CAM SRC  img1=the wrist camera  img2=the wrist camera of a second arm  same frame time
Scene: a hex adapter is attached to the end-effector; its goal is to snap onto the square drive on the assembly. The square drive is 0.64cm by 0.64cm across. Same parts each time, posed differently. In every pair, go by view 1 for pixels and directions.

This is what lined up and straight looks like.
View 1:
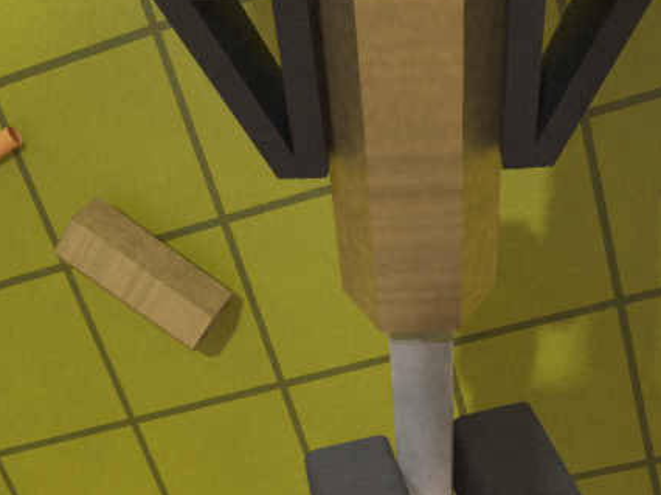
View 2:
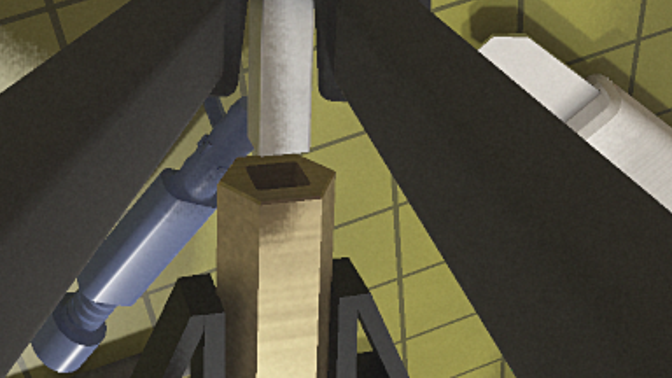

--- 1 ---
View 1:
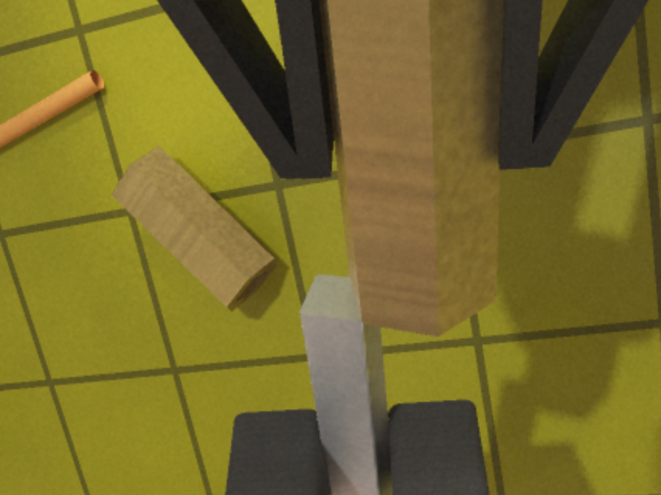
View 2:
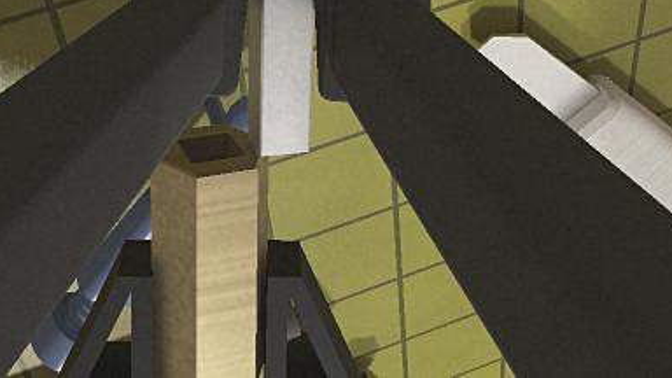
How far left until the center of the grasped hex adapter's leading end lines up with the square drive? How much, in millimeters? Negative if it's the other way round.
8.0
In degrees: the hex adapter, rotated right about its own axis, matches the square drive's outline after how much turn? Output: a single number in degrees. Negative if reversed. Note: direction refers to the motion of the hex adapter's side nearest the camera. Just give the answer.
6.0
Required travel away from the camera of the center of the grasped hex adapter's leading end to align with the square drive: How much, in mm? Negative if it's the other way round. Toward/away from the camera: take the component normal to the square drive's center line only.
0.8
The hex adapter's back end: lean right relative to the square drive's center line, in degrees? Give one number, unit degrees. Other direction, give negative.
-0.3
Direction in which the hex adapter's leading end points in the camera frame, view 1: [0.06, 0.68, 0.73]
